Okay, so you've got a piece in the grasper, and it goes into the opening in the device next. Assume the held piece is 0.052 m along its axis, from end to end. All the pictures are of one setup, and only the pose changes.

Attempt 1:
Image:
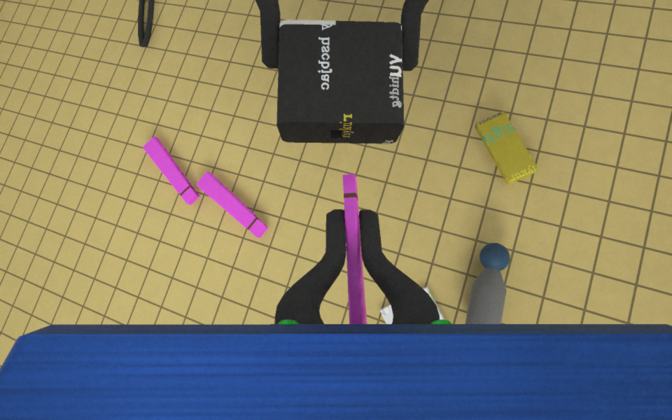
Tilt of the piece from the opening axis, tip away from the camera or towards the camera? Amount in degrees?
0 deg

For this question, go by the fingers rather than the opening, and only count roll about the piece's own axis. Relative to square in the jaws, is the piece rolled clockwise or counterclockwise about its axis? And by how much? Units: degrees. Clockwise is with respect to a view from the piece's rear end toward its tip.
Counterclockwise, 10 deg

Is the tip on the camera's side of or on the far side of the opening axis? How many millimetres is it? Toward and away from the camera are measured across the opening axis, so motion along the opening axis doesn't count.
Far side, 6.4 mm

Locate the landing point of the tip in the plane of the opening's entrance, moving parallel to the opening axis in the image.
(349,140)

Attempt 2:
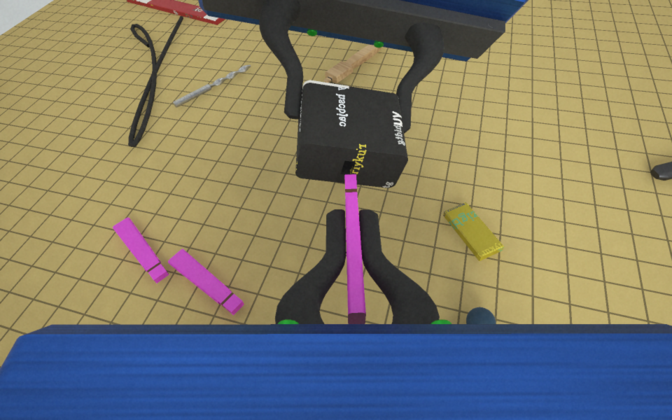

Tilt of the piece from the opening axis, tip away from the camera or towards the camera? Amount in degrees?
0 deg

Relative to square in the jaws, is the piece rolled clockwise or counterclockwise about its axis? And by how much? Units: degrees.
Counterclockwise, 3 deg

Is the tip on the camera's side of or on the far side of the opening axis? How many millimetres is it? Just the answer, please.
Camera's side, 3.5 mm

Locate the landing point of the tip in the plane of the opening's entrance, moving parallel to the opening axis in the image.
(349,162)

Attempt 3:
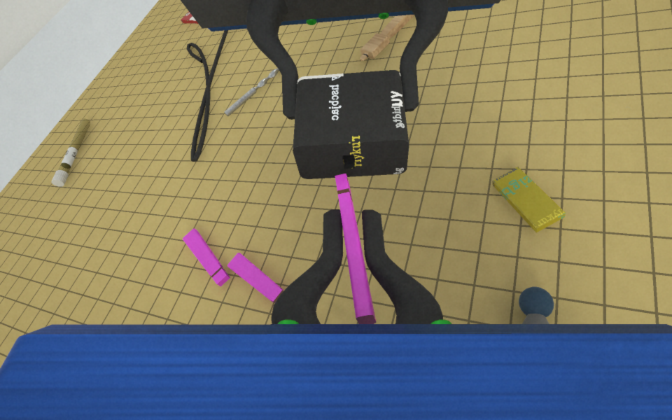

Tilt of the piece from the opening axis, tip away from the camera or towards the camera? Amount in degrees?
Away, 1 deg

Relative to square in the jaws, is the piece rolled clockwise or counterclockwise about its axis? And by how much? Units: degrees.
Counterclockwise, 12 deg

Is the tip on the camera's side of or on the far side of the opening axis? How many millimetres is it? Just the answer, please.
Far side, 1.6 mm

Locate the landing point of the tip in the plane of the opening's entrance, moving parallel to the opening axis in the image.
(342,164)

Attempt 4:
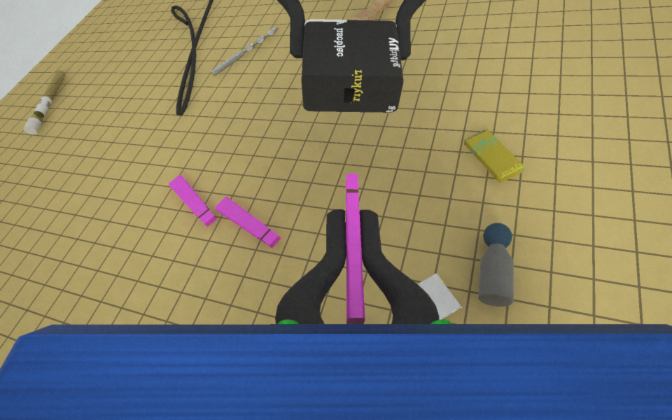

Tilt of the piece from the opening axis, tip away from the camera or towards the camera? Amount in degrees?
0 deg

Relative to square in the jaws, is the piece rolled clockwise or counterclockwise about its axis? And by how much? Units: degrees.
0 deg

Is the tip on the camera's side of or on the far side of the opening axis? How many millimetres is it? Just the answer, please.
0.0 mm

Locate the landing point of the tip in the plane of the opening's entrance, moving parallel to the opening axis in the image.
(349,95)

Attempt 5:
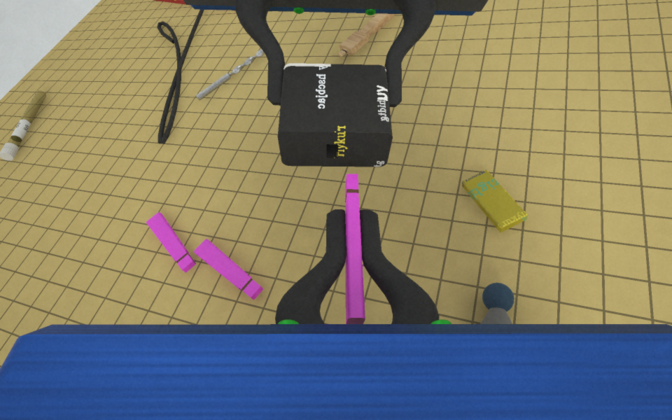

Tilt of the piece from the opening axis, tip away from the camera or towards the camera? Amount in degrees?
0 deg

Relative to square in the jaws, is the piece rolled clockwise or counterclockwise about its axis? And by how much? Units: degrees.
Clockwise, 2 deg

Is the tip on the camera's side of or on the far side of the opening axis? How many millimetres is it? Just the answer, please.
Far side, 2.1 mm

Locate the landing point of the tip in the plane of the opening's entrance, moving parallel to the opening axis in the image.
(350,154)

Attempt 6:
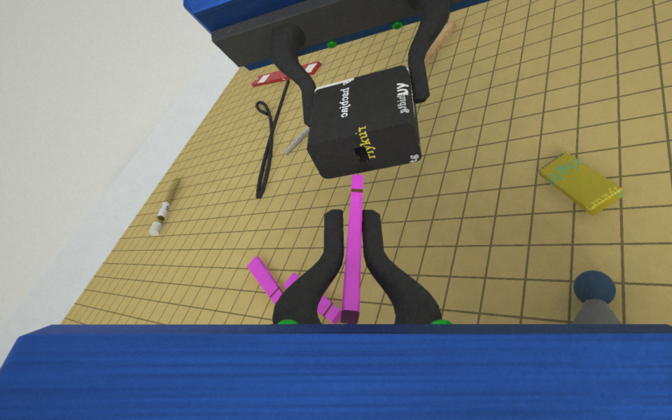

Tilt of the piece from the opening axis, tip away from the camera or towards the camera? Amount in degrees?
Towards, 2 deg

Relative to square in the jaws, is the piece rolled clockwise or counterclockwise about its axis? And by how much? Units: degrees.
0 deg

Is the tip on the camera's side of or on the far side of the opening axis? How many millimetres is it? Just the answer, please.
Far side, 1.6 mm

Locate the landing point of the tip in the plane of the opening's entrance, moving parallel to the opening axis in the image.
(357,157)

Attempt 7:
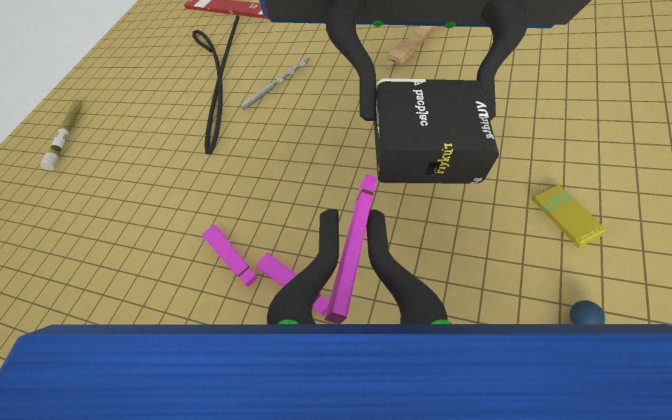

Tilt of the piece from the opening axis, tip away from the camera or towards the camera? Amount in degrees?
Away, 3 deg

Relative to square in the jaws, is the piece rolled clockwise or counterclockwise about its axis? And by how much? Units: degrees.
Clockwise, 12 deg

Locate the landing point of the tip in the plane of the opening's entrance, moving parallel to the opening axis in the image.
(368,171)

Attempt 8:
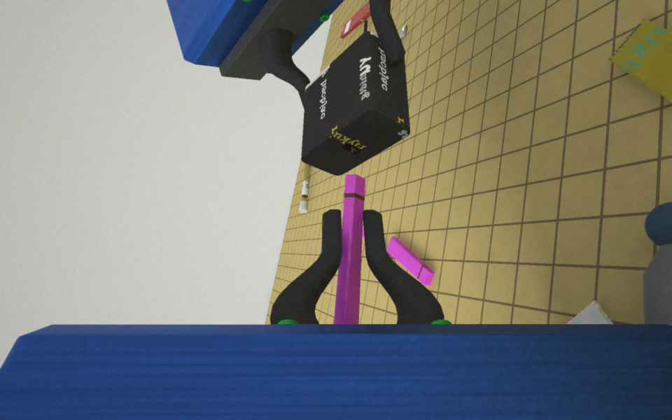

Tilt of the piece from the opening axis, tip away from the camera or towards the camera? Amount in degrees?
Towards, 16 deg

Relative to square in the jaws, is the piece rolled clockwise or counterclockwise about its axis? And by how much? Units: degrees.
Counterclockwise, 31 deg

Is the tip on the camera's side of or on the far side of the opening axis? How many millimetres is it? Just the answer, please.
Camera's side, 1.5 mm

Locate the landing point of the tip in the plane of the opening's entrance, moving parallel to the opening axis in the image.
(355,146)
